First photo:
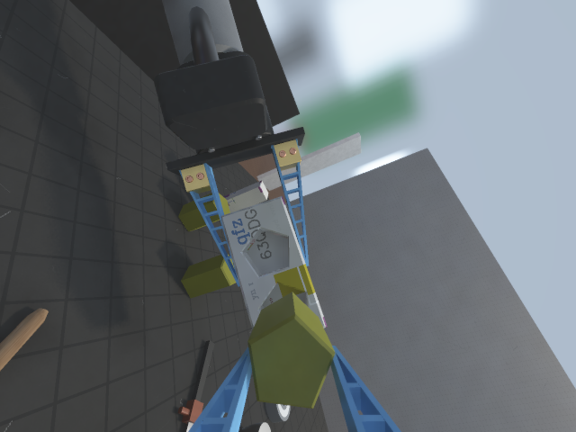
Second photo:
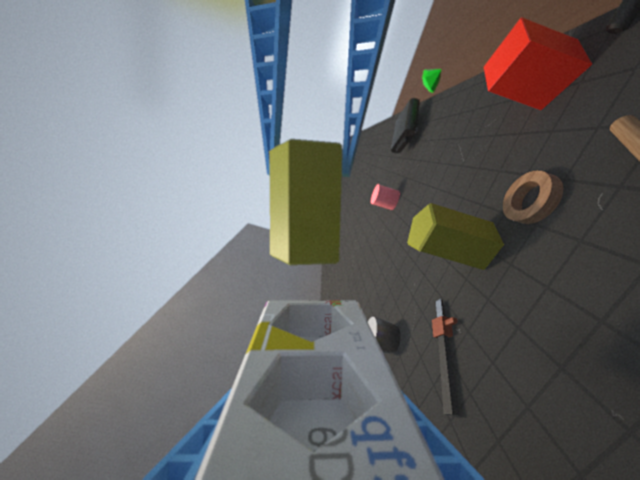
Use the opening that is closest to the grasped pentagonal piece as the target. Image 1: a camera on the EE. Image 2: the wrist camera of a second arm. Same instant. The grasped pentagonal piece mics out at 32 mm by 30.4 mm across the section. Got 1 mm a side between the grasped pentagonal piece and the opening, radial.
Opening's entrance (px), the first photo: [285, 309]
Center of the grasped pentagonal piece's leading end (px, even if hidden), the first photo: [288, 322]
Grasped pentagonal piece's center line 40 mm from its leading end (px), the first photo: [289, 356]
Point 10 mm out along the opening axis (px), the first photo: [285, 312]
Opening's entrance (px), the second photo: [311, 317]
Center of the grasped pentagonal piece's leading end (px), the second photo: [307, 258]
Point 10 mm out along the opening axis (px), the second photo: [311, 295]
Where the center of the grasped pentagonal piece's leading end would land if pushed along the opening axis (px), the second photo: [307, 315]
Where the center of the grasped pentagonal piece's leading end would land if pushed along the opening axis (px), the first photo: [288, 311]

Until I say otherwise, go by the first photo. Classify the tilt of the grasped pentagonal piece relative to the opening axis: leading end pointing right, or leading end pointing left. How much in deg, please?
Left, 1°

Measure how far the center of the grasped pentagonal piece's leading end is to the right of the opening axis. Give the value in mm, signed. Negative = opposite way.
+2.3

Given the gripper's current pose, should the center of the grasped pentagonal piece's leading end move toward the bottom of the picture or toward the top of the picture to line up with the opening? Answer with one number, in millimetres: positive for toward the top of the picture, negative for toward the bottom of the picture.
+1.3

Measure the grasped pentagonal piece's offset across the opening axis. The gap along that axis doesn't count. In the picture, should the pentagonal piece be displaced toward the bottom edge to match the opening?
No

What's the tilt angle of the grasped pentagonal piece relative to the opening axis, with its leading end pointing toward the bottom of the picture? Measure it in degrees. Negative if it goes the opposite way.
-2

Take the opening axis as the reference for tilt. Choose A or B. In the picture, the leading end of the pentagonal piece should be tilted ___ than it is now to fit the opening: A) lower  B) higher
A

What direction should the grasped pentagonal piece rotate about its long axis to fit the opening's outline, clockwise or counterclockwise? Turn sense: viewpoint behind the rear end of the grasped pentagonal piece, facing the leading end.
Counterclockwise

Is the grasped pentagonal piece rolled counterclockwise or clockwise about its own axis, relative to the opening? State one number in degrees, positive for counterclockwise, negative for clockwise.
-26
